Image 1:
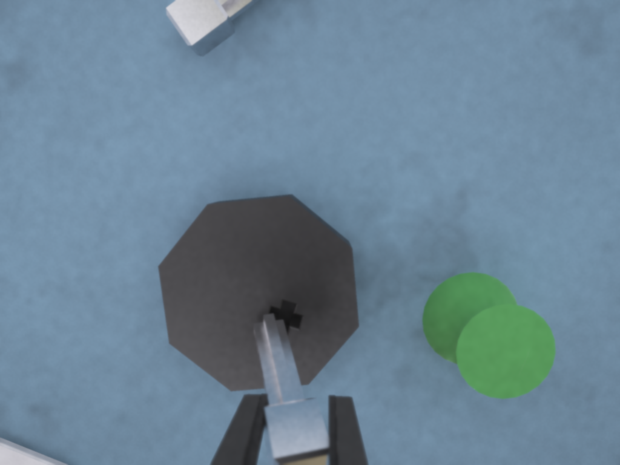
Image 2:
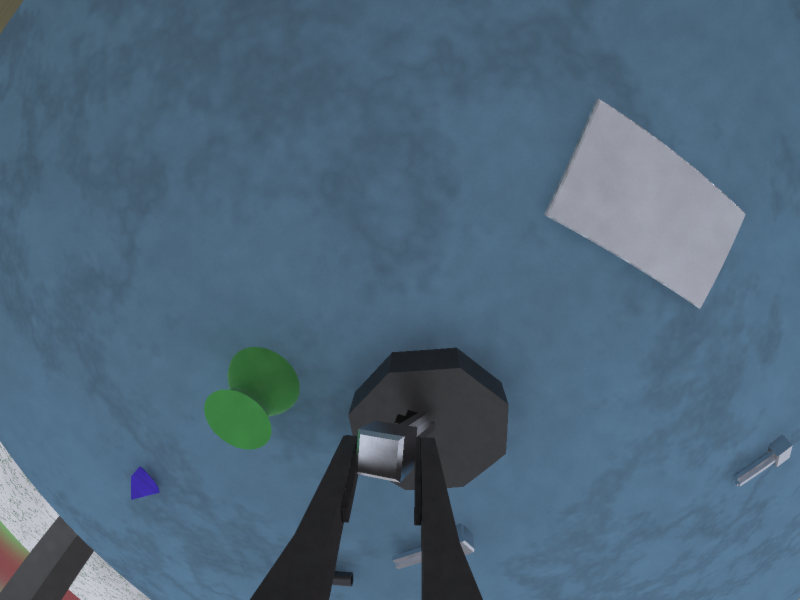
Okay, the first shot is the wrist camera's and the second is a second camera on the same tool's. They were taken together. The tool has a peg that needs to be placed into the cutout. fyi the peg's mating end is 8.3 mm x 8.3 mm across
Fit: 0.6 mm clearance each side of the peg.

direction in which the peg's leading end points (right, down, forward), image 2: [0.30, 0.12, 0.95]
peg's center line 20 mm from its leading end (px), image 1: [281, 381]
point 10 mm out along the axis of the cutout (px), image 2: [408, 441]

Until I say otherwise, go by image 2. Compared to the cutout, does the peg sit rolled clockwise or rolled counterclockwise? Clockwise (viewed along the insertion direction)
counterclockwise

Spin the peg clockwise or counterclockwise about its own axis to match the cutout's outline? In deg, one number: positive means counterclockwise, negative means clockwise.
-17
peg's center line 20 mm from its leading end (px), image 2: [405, 436]
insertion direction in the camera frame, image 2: [0.06, -0.34, 0.94]
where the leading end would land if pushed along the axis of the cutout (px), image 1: [268, 321]
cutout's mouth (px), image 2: [409, 422]

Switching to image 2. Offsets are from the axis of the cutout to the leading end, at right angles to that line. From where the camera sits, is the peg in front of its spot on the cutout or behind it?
in front

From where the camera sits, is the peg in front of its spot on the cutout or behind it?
in front
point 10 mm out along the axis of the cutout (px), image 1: [282, 330]
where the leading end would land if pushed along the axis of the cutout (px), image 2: [422, 420]
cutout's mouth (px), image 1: [284, 318]
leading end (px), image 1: [268, 324]

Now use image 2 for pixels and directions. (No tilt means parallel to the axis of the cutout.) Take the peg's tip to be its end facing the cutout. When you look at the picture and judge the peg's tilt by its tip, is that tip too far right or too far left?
The tip is too far right.

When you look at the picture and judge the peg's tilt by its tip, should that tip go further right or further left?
The tip should go further left.

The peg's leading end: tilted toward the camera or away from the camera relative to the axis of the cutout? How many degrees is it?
26° away

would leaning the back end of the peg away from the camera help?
yes
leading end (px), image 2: [422, 424]

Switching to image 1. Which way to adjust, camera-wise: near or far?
Near.

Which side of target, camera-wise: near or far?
Far.

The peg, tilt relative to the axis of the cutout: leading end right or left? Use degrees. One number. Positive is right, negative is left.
-21

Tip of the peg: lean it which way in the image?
Right
